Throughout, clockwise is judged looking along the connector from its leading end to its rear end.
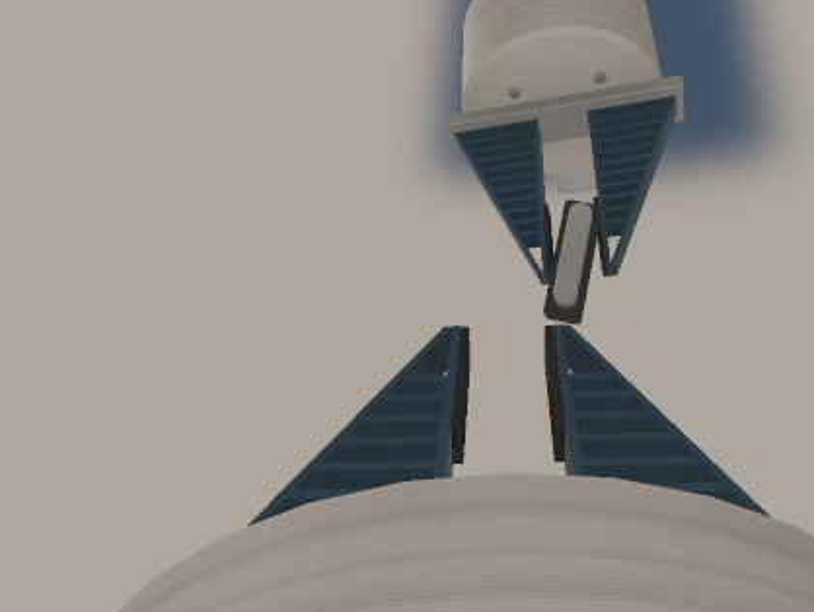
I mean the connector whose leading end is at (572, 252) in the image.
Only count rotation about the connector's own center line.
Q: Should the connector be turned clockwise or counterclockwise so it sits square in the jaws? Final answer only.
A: Counterclockwise

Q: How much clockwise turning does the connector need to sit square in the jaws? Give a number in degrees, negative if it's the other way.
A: -18
